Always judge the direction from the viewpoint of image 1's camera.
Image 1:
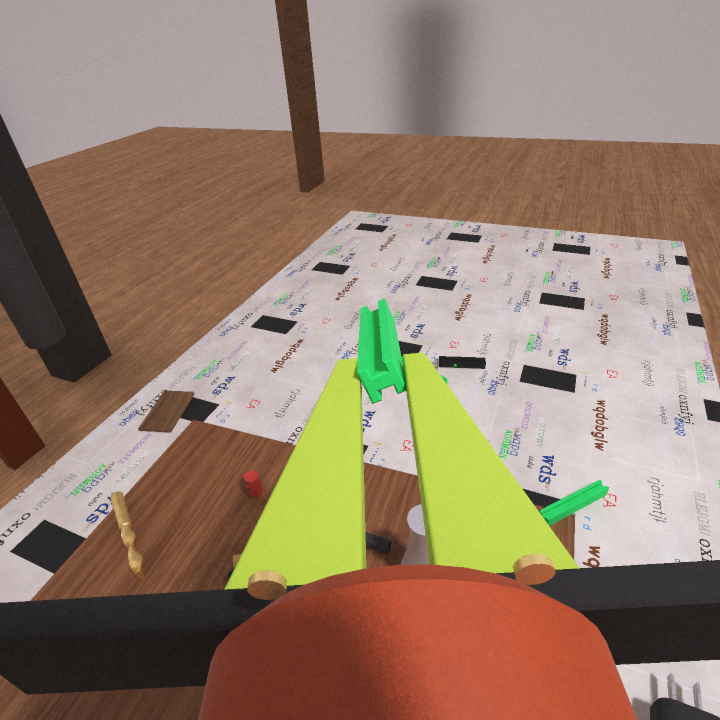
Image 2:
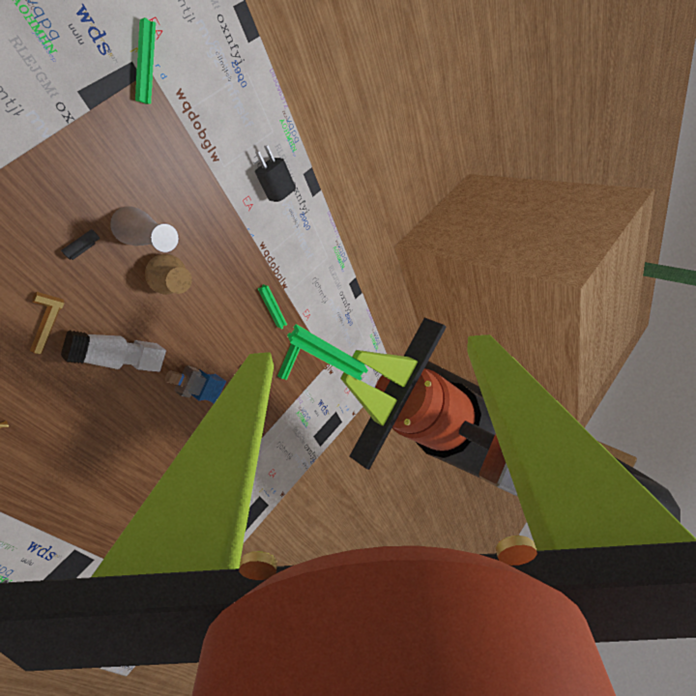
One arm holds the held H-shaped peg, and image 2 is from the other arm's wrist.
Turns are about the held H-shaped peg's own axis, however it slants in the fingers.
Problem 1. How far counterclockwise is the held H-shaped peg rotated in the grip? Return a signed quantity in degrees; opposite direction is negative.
+19
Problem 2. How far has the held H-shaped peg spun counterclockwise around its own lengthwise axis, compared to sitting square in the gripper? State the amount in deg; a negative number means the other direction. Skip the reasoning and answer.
+19
